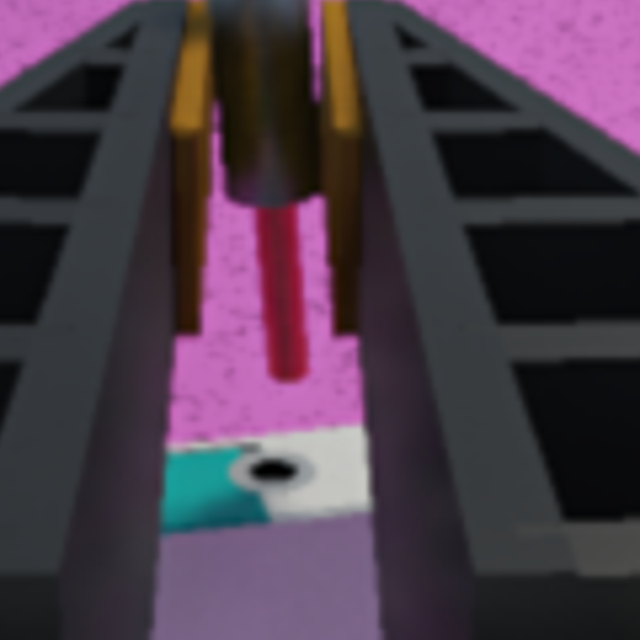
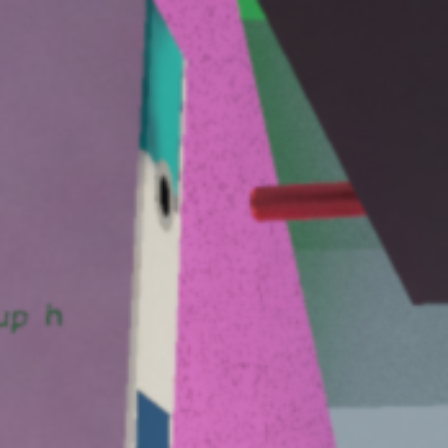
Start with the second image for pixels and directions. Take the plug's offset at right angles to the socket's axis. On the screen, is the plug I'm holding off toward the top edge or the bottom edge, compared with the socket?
bottom
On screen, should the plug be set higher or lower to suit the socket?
higher
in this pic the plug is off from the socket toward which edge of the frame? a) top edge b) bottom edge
b
